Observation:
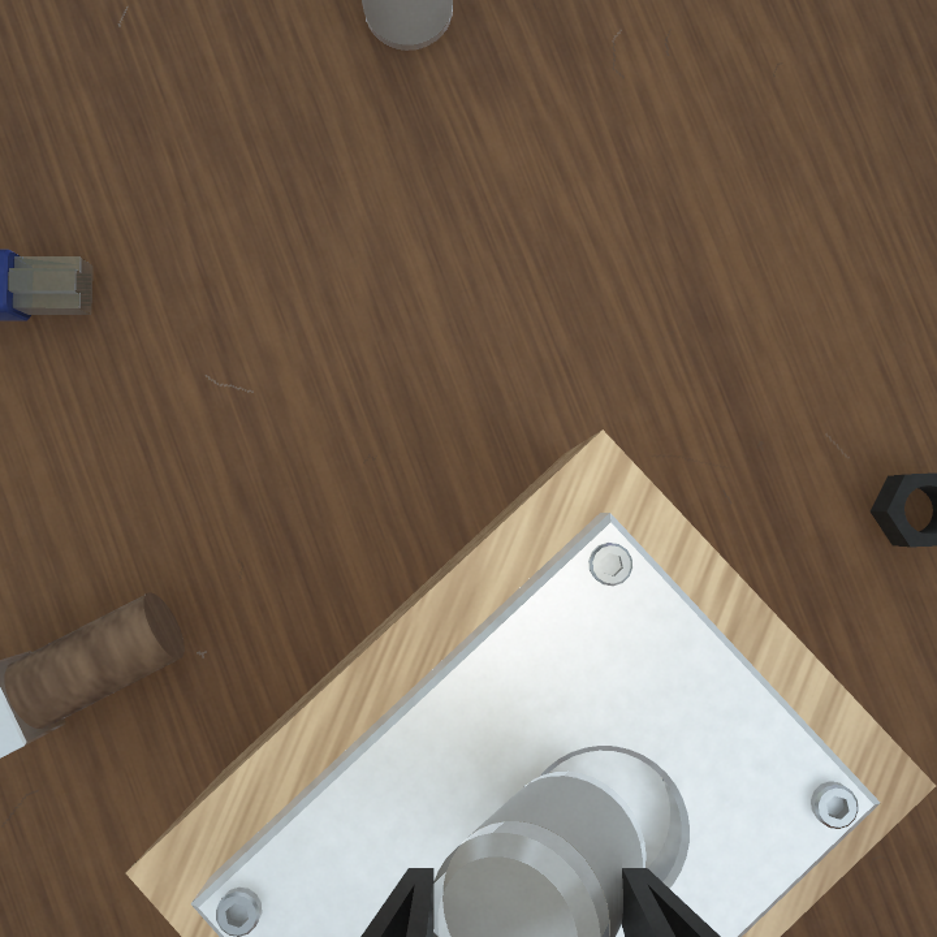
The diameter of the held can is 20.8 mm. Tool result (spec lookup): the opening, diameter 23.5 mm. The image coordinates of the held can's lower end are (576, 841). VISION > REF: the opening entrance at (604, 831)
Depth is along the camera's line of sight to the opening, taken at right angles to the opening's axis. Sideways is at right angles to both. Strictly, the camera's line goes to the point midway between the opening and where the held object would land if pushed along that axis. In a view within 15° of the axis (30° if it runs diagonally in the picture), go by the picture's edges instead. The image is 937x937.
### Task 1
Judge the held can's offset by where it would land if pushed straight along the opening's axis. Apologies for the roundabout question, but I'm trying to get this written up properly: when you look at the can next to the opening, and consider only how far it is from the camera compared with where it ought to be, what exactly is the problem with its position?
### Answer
It's too close to the camera
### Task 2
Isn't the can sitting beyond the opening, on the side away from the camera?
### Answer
No
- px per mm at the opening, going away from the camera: 6.8
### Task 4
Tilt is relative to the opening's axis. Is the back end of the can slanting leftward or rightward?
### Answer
It slants leftward.
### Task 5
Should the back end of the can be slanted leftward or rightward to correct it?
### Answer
It should be slanted rightward.
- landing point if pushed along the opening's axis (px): (572, 829)
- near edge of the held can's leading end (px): (557, 783)
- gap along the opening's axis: 4.6 mm
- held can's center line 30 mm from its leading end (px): (506, 933)
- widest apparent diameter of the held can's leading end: 125 px
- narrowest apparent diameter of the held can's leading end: 107 px
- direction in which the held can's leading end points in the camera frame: [0.38, 0.05, 0.92]
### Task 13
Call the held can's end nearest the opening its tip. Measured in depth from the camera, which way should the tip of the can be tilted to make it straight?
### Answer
Toward the camera
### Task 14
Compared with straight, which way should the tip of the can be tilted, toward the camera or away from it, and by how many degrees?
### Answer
Toward the camera, 8°
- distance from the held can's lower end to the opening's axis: 4.8 mm
